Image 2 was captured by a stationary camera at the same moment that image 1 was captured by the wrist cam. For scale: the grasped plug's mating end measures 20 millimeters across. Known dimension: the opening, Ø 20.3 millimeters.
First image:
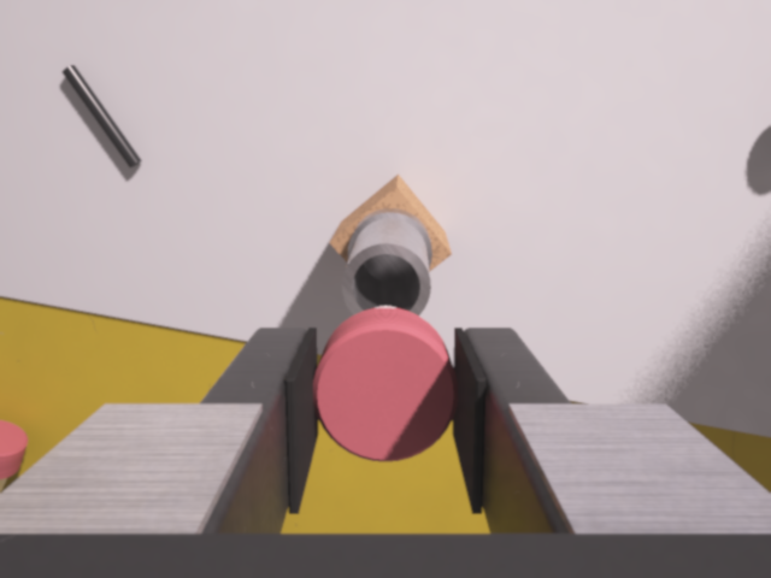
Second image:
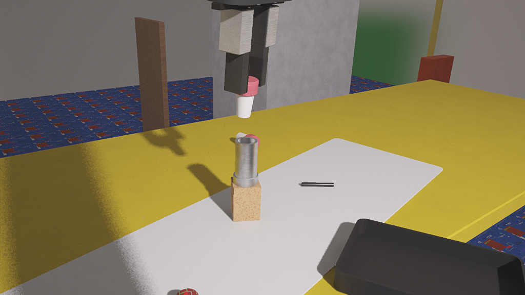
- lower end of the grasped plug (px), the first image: (385, 336)
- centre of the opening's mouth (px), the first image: (386, 287)
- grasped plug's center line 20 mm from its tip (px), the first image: (385, 359)
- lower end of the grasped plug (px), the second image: (243, 115)
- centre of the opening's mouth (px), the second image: (246, 140)
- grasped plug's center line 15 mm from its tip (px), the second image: (244, 103)
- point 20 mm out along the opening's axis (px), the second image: (246, 124)
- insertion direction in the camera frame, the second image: [-0.03, 0.93, 0.36]
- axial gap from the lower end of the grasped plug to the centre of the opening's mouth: 30.3 mm
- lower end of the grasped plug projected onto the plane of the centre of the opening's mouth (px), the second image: (242, 140)
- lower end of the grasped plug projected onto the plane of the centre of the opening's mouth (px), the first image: (388, 301)
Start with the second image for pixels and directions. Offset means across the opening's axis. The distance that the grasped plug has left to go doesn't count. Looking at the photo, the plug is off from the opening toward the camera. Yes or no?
No
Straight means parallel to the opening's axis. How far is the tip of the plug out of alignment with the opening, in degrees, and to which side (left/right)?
3 degrees, left
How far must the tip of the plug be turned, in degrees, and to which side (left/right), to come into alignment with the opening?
3 degrees, right
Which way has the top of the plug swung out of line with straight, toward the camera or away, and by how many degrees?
Toward the camera, 4°
